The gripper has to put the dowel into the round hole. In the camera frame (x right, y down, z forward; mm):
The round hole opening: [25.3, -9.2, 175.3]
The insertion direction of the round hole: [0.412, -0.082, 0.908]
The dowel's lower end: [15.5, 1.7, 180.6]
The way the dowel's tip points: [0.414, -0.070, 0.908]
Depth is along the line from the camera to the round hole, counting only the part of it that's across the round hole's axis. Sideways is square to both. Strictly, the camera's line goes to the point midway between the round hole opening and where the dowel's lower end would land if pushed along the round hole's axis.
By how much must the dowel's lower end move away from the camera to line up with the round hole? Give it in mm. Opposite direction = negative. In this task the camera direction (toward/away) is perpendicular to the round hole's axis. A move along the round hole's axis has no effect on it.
-12.9
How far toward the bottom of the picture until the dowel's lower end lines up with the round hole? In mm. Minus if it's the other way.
-8.8
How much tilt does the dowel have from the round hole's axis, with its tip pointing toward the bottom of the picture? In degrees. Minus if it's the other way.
1
